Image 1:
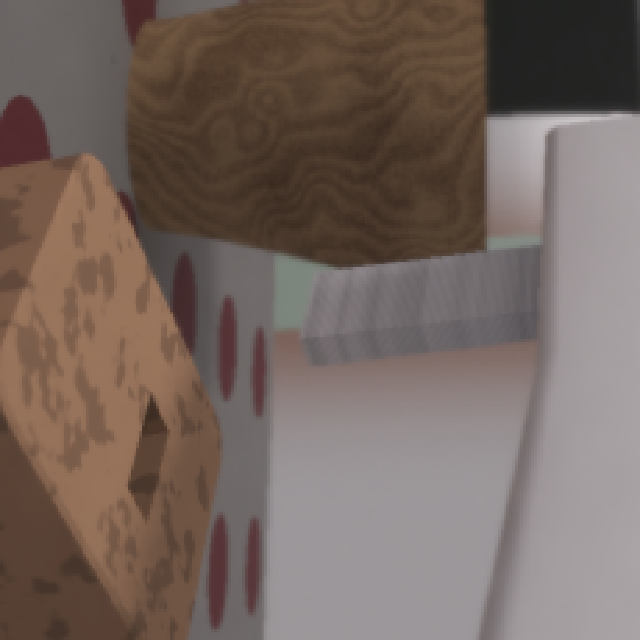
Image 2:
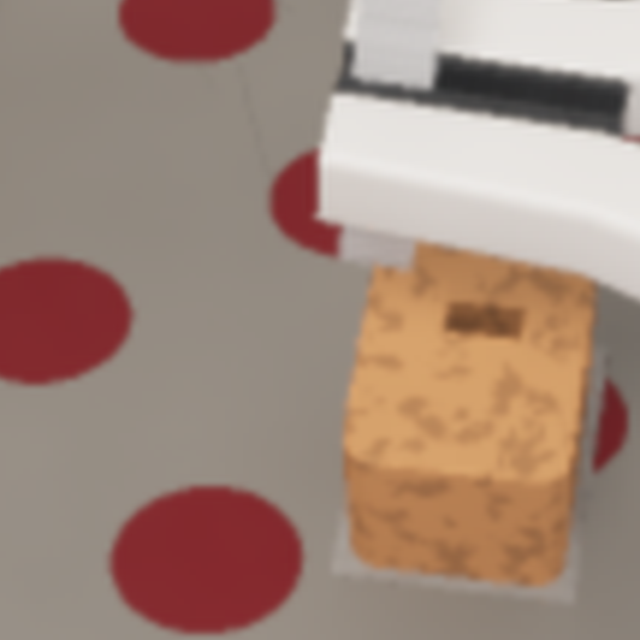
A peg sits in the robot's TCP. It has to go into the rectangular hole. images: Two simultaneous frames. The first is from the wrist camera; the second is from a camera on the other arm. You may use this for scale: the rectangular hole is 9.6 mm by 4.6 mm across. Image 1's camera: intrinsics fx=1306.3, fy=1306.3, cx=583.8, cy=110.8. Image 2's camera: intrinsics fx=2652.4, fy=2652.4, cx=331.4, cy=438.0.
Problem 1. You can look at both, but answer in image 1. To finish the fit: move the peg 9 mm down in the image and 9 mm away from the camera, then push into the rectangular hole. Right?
No. That move goes the wrong way. Tilt the peg's rear end 3° up in the image and 3° away from the camera, pivoting on its tip. Shift the peg 9 mm down in the image and 9 mm toward the camera. Then guide it straight in.
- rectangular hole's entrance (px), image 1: [149, 457]
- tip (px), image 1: [312, 318]
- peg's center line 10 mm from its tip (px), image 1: [423, 305]
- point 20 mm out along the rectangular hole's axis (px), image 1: [393, 415]
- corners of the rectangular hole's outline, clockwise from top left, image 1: [150, 394], [169, 431], [147, 524], [126, 486]
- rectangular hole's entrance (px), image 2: [484, 320]
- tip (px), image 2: [377, 253]
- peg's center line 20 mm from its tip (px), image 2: [386, 152]
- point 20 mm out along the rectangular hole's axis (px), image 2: [485, 224]
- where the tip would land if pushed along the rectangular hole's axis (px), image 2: [380, 311]
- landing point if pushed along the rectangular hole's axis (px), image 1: [175, 342]
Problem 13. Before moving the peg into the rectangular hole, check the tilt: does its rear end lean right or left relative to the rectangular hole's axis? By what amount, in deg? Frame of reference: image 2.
right, 5°
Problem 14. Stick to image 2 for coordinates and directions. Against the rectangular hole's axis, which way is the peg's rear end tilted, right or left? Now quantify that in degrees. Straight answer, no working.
right, 5°
